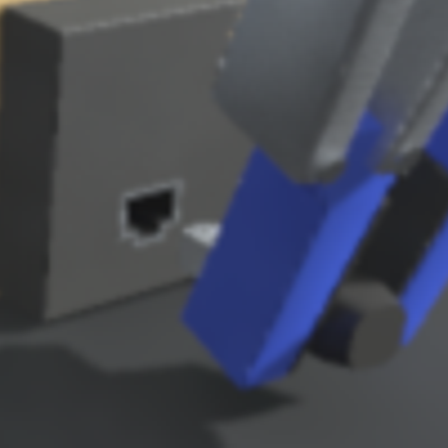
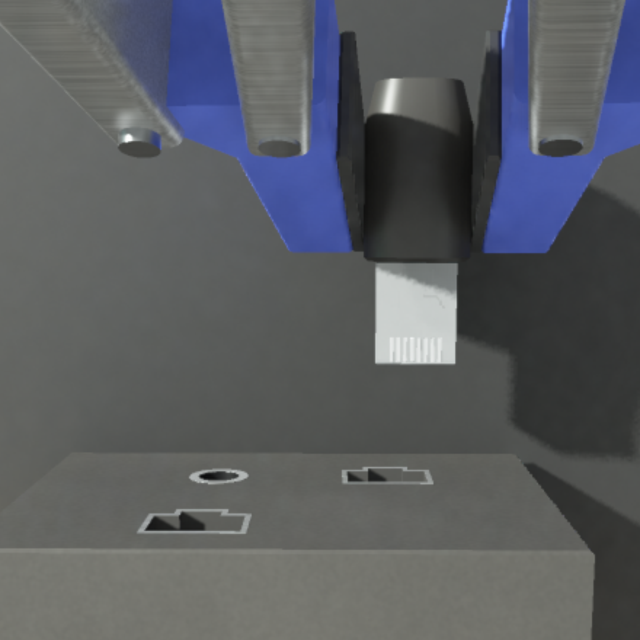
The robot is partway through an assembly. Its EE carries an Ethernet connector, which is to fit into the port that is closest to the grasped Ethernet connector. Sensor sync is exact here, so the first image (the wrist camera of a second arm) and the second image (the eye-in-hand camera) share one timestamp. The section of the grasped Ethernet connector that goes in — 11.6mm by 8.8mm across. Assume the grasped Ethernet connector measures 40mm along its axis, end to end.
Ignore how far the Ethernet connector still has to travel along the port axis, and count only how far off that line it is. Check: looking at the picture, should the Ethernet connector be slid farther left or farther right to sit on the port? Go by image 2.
Farther left
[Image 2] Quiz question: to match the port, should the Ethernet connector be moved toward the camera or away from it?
Away from it
